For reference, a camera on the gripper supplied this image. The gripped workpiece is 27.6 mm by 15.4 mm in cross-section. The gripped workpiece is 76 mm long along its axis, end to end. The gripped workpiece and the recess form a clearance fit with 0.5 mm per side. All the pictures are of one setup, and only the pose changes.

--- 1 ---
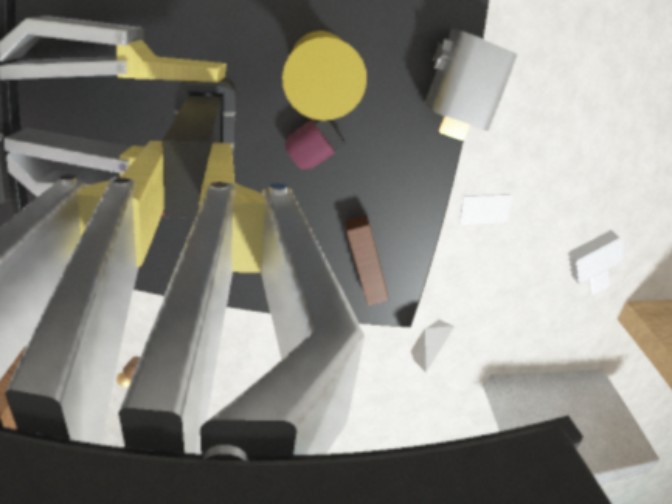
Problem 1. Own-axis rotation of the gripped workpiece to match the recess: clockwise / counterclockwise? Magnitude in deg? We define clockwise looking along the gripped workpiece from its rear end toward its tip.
0 degrees
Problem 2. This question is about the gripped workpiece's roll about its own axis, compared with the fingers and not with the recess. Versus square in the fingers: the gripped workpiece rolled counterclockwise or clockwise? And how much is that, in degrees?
0 degrees
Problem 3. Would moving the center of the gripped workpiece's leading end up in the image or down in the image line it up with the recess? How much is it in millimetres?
0 mm
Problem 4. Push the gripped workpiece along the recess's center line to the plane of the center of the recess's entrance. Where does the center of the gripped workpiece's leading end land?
[204, 123]

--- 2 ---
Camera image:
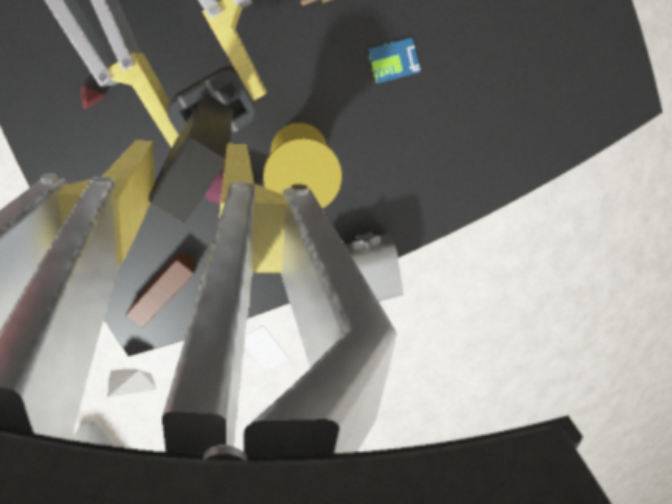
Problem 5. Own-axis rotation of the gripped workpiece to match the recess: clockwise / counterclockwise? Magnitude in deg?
26 degrees clockwise
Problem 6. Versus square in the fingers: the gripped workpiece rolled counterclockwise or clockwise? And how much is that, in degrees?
32 degrees clockwise
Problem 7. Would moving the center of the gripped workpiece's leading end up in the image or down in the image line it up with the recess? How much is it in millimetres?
4 mm up
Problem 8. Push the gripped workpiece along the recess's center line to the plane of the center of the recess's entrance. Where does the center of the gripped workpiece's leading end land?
[206, 119]

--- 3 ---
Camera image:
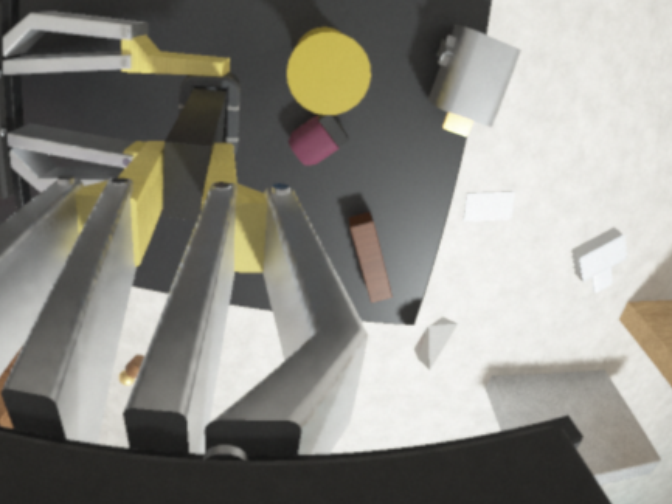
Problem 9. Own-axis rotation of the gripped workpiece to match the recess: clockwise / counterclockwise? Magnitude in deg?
4 degrees counterclockwise
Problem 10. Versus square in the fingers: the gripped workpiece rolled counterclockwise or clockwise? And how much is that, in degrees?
4 degrees clockwise
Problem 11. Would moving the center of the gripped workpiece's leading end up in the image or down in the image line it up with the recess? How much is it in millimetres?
0 mm
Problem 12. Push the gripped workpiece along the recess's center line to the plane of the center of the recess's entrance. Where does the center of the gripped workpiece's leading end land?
[208, 116]
